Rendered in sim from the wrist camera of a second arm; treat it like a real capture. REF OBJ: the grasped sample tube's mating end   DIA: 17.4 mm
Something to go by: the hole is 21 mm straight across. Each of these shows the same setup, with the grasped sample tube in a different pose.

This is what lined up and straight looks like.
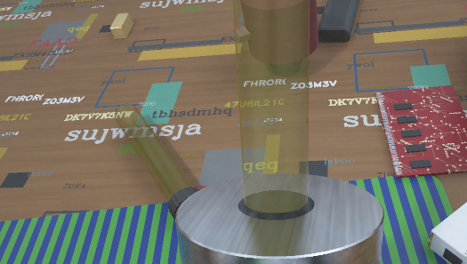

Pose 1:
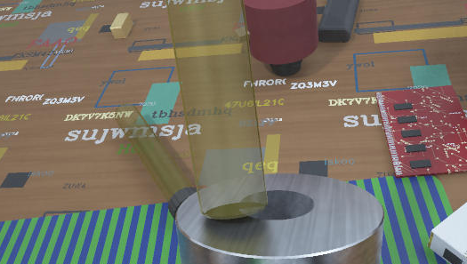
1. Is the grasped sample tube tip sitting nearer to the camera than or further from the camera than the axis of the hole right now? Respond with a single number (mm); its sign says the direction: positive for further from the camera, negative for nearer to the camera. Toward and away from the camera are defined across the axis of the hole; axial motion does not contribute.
-6.4
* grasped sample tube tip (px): (234, 210)

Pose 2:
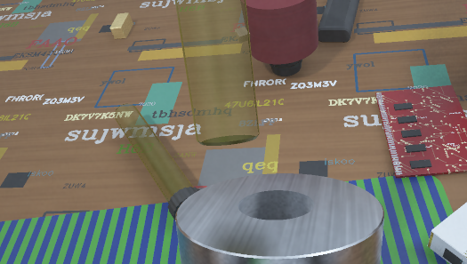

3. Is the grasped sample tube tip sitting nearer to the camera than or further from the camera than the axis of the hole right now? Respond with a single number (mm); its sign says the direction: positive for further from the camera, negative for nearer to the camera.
8.8
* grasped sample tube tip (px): (228, 140)

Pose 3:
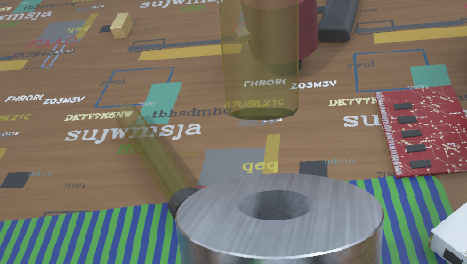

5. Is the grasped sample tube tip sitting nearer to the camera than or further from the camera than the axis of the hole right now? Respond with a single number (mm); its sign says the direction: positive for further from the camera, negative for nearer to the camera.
-4.0
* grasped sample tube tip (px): (262, 113)

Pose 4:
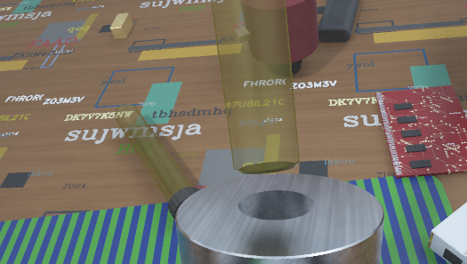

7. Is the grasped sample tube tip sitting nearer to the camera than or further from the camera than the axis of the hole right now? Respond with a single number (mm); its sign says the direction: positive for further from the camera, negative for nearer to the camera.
-1.3
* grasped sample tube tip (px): (267, 167)

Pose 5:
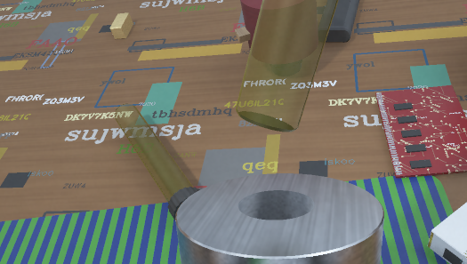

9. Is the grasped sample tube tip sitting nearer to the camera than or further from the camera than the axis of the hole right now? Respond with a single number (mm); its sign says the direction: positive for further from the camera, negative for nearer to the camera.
6.2
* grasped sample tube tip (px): (266, 121)
